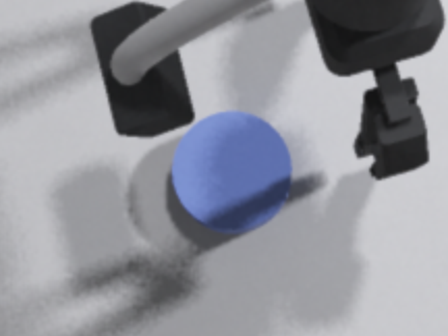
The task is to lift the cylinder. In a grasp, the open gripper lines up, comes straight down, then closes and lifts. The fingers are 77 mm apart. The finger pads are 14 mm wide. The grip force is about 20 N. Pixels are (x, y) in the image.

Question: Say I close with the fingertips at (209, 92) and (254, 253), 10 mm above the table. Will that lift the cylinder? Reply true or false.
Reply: true
